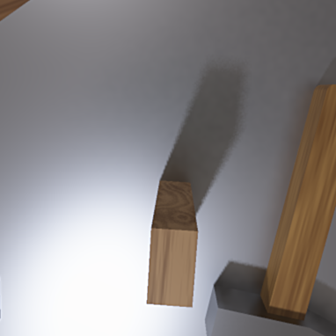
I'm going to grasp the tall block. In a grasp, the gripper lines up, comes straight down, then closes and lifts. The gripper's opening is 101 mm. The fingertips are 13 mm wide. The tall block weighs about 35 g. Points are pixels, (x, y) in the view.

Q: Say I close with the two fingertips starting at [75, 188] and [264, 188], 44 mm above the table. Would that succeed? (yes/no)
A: no
